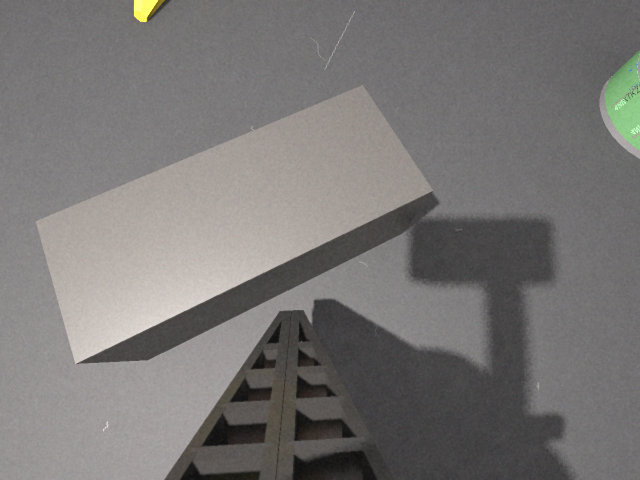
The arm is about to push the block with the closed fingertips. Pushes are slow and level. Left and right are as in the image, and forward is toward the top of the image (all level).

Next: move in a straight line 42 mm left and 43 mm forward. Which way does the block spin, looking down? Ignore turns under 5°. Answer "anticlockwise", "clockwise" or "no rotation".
clockwise
